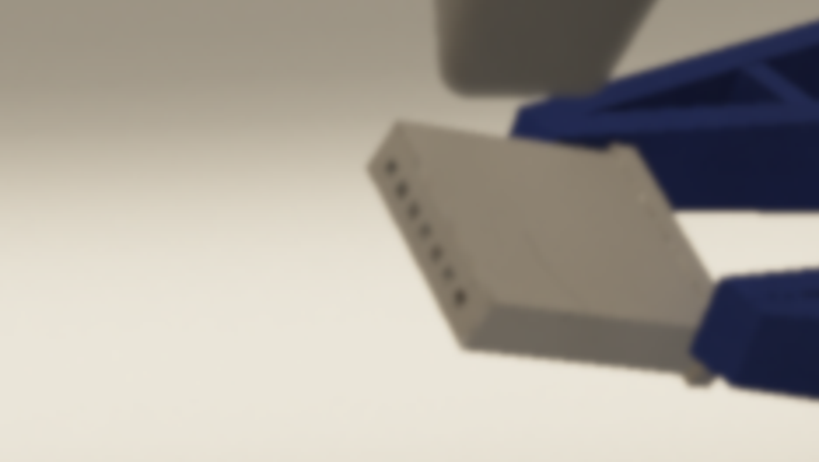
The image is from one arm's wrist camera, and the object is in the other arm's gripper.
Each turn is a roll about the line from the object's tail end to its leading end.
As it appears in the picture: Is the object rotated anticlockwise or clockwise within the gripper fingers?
Clockwise

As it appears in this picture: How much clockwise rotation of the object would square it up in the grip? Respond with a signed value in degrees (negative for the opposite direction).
-14.1
